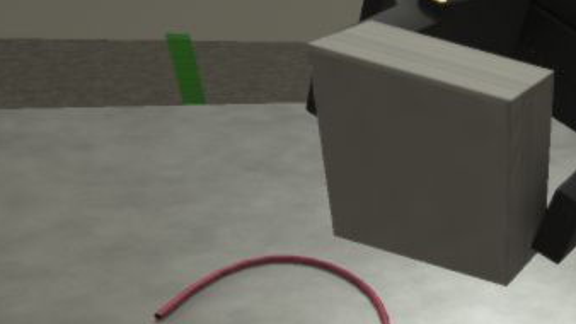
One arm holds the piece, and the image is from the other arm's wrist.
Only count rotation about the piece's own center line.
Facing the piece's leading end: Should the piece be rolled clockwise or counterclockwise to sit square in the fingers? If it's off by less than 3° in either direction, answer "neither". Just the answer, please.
clockwise
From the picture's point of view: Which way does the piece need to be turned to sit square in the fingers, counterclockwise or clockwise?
clockwise
